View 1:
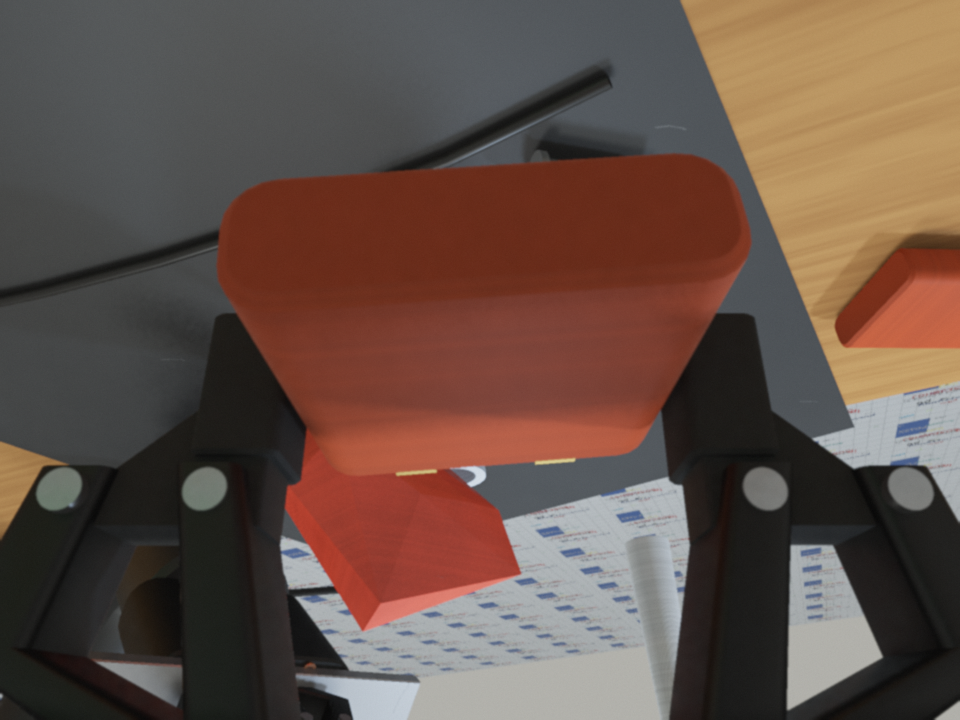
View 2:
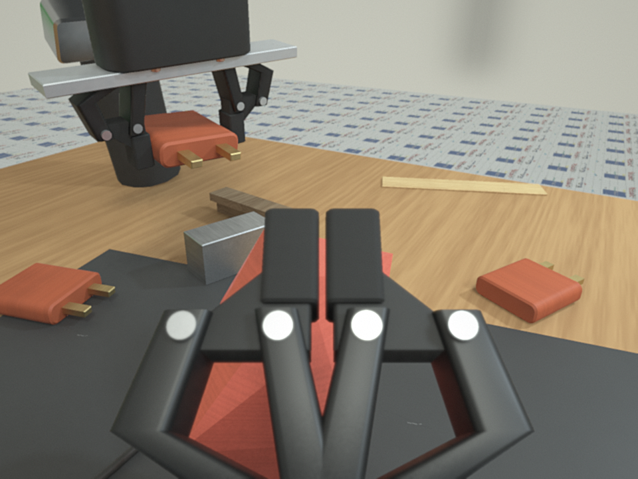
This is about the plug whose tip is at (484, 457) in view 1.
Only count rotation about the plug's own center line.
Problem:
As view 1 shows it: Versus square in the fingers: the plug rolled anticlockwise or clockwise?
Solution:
Anticlockwise
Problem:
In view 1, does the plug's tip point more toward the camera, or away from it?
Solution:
Away
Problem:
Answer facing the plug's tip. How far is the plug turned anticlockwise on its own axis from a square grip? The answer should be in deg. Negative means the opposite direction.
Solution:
-5
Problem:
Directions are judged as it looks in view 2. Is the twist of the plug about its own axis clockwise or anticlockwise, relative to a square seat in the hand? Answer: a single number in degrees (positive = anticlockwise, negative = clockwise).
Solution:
-5
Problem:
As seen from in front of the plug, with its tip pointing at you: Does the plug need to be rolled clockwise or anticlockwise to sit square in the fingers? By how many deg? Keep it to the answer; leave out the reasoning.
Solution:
5° anticlockwise
